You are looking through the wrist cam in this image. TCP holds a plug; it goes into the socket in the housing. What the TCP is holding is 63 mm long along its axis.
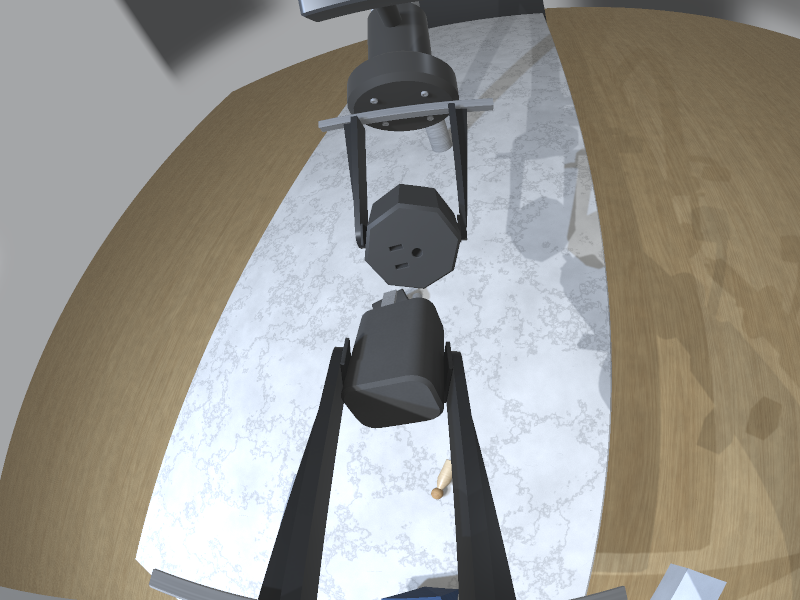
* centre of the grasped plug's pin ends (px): [405, 299]
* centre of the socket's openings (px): [407, 255]
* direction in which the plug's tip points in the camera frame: [0.09, -0.58, 0.81]
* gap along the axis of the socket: 47.9 mm
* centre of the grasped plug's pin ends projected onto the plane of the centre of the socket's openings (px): [406, 251]

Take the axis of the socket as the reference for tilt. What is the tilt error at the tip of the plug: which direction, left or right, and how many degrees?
Right, 4°

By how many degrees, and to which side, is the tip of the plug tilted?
4° to the right

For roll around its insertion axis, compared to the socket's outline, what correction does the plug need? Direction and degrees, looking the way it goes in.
Clockwise 6°

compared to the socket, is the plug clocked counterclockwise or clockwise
counterclockwise

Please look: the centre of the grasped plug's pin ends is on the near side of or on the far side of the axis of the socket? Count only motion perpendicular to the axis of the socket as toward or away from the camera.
near side

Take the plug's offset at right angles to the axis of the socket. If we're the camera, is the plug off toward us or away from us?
toward us
